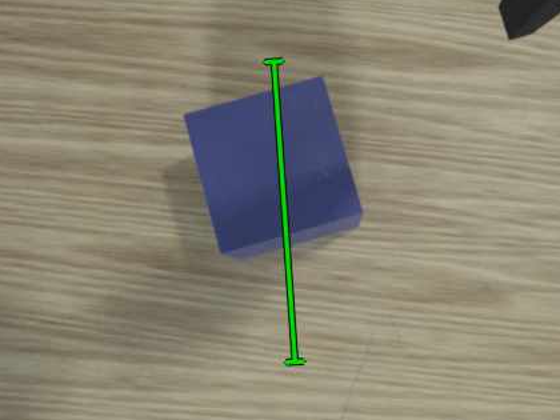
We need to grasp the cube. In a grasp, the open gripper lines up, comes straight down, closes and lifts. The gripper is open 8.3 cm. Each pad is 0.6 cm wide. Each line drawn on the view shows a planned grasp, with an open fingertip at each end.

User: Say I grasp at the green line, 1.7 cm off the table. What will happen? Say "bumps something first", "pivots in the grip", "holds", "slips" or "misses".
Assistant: holds
